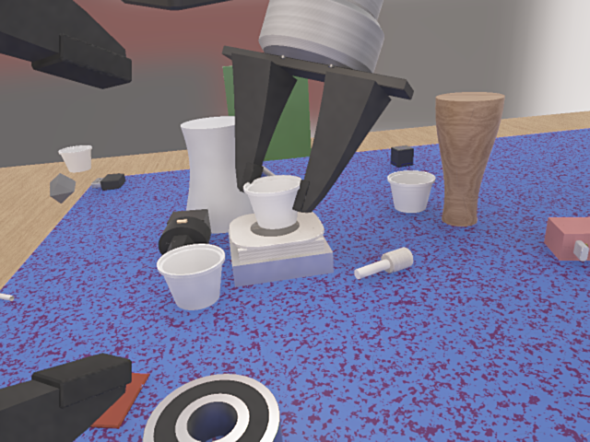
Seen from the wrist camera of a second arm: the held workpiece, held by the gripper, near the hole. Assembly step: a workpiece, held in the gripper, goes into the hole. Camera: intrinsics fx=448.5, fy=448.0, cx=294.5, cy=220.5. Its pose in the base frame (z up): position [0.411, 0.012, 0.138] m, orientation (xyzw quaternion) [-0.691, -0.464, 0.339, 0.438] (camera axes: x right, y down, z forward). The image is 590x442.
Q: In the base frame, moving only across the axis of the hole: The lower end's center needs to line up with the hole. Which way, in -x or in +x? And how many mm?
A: 2.9 mm +x

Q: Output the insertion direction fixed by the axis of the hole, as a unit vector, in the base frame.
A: [0.00, 0.00, -1.00]

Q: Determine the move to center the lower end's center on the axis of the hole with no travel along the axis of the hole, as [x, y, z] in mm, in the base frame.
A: [2.9, -2.9, 0.0]

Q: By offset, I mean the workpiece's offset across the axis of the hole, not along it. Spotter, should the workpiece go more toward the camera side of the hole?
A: Yes

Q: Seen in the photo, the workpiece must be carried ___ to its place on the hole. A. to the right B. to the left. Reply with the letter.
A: B

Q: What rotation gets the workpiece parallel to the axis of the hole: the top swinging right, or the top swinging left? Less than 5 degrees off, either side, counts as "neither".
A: neither
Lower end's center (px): (277, 221)
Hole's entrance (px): (274, 226)
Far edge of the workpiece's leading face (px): (276, 214)
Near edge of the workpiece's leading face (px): (278, 228)
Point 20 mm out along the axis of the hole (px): (272, 197)
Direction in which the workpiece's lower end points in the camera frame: [0.10, 0.92, 0.37]
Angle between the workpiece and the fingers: 26.9 degrees
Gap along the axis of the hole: 1.8 mm
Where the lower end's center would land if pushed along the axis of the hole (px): (277, 223)
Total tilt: 2.2 degrees
